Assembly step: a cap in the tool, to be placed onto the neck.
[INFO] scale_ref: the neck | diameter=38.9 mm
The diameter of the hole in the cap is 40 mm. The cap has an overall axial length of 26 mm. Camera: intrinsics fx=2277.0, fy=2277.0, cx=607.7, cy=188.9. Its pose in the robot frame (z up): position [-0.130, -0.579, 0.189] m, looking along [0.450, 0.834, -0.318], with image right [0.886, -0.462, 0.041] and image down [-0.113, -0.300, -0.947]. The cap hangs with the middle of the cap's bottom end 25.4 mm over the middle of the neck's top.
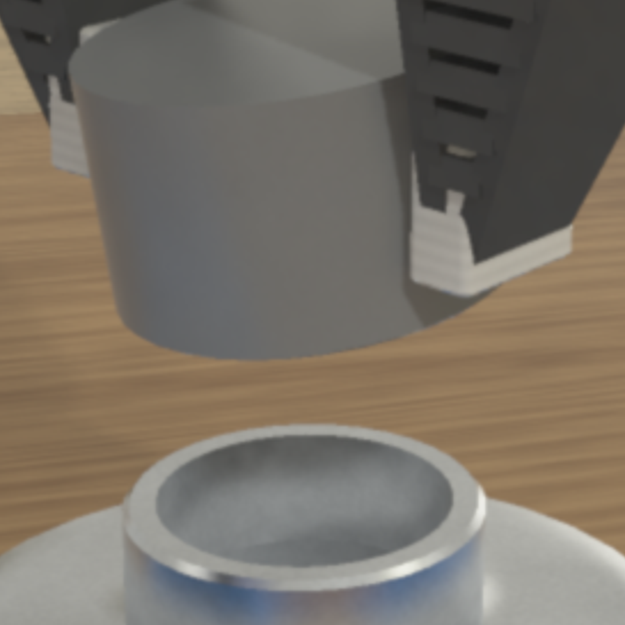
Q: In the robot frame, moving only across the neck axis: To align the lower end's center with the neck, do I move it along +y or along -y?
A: -y
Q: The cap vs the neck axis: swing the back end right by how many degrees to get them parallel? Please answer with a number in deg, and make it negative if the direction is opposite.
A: 8
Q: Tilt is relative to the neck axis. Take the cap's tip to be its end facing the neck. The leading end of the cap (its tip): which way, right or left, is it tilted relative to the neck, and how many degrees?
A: Right, 8°
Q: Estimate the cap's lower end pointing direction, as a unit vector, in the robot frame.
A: [0.15, -0.02, -0.99]
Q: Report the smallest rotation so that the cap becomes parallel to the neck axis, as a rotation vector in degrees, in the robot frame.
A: [1, 9, 0]
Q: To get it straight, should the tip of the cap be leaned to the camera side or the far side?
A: Lean it 2° to the camera side.
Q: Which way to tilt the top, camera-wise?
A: Away from the camera.
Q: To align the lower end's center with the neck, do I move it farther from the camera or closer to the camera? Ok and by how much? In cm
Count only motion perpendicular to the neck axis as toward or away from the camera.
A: closer, 0.17 cm
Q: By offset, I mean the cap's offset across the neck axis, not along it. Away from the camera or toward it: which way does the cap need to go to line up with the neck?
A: toward
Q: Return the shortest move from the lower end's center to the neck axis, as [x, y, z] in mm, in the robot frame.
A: [-2.1, -1.0, 0.0]
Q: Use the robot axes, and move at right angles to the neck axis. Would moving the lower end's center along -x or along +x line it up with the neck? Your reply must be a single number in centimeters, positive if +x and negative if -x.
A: -0.21
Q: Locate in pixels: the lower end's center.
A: (320, 270)
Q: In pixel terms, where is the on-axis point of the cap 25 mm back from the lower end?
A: (284, 44)
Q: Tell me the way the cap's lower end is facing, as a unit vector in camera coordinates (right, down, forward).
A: [0.10, 0.92, 0.37]
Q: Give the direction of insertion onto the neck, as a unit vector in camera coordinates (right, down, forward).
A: [-0.04, 0.95, 0.32]
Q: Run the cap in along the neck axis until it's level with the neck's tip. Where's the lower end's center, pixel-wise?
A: (320, 489)
